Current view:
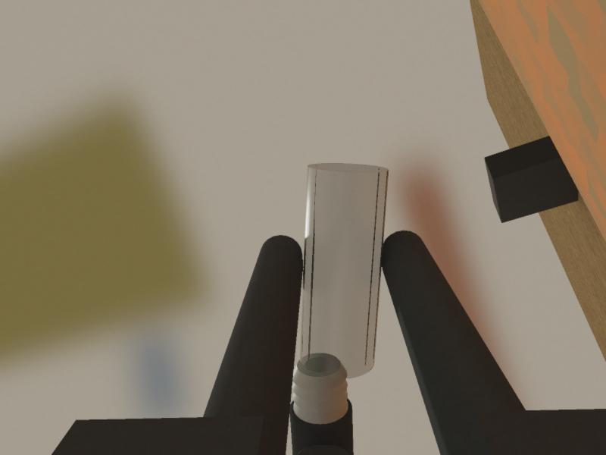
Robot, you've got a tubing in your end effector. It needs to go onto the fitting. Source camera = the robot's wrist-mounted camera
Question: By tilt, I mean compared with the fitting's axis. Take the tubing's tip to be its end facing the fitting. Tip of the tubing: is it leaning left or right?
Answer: Left.
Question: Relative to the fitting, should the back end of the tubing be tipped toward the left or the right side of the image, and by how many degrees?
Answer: Toward the left side, 5 degrees
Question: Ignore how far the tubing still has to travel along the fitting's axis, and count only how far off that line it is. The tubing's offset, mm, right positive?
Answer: 5 mm
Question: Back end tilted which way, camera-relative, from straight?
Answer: Away from the camera.
